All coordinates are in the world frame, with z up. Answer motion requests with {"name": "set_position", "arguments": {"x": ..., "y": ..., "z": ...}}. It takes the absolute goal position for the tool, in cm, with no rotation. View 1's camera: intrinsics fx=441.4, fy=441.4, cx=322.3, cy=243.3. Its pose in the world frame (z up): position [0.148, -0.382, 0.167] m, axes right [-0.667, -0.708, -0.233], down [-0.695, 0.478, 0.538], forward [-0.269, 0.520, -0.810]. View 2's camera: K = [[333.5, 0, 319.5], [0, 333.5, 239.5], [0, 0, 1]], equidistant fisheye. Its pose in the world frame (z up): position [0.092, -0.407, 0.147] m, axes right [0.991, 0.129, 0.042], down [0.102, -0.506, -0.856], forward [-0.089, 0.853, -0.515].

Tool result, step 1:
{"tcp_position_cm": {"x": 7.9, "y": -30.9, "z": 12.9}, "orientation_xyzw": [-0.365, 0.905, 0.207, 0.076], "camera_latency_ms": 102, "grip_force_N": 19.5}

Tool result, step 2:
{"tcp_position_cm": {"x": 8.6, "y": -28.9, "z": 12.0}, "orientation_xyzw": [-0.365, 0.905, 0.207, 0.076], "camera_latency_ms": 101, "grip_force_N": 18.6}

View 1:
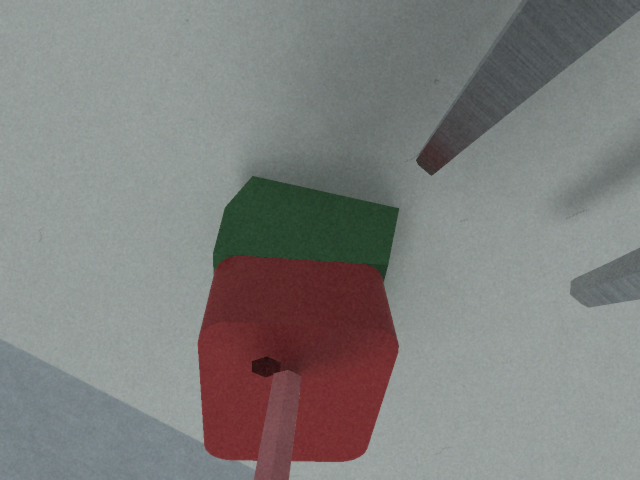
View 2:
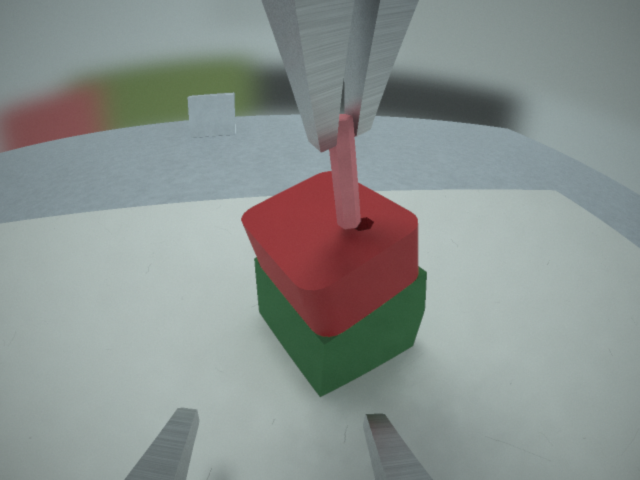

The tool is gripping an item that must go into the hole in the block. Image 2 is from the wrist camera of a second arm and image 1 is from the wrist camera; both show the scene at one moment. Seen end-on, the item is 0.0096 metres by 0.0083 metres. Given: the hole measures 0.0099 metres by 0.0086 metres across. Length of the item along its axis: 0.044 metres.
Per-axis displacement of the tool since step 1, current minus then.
{"x": 0.7, "y": 2.0, "z": -0.9}
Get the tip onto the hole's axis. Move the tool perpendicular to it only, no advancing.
{"name": "set_position", "arguments": {"x": 9.1, "y": -28.5, "z": 12.2}}
